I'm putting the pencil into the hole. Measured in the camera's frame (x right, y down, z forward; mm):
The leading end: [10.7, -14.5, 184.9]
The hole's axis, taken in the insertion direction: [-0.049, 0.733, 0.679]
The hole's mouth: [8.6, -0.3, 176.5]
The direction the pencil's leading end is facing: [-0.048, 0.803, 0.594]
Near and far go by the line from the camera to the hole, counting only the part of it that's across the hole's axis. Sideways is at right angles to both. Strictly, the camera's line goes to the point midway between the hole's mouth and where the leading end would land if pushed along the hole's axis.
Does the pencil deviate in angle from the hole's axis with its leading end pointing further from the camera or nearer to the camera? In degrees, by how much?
nearer, 6.3°
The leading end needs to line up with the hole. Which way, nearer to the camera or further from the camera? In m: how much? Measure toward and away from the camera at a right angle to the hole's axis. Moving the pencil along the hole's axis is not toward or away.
nearer, 0.016 m
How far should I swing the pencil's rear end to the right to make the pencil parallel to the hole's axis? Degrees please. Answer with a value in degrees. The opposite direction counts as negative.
0.8
